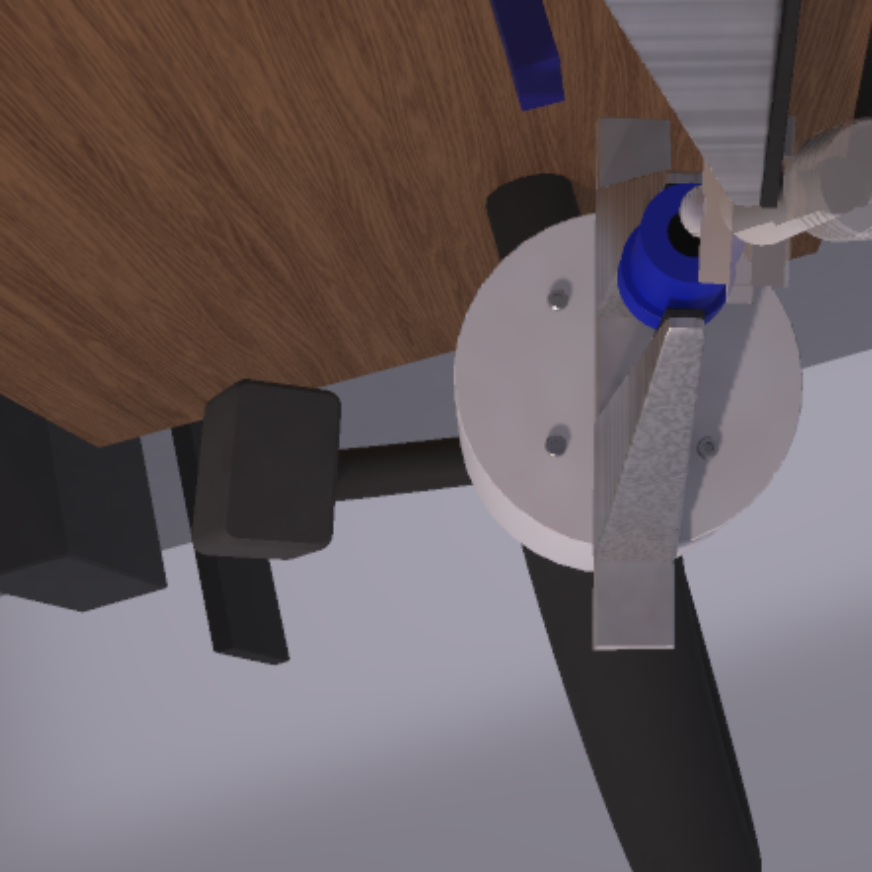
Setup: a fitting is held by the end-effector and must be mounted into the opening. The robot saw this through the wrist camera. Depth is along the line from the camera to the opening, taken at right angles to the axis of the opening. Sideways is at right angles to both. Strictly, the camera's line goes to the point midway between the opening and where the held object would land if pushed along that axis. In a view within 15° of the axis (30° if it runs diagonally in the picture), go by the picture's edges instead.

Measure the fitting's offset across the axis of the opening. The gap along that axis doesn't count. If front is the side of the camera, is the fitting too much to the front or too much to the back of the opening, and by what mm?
Too much to the front, 1.2 mm.
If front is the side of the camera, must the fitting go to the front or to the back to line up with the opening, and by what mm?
To the back, 1.2 mm.
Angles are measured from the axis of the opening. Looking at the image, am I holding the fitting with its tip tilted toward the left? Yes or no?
Yes
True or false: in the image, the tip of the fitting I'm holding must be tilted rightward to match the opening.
True
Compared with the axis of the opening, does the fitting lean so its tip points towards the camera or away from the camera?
Away
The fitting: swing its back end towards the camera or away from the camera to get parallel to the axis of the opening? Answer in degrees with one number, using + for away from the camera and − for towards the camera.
+16
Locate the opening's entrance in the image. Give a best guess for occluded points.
[693, 232]
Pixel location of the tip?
[705, 211]
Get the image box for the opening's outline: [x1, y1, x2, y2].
[667, 207, 718, 257]
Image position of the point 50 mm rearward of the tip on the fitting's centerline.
[791, 194]
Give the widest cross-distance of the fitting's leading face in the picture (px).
51 px
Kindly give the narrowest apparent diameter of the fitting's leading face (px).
49 px
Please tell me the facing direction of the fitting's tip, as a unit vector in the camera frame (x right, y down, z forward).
[-0.20, -0.05, 0.98]
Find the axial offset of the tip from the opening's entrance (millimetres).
12.7 mm
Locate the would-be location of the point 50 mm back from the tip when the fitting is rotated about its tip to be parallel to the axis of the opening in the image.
[774, 54]
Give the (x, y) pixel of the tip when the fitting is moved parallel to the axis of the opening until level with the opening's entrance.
[693, 240]
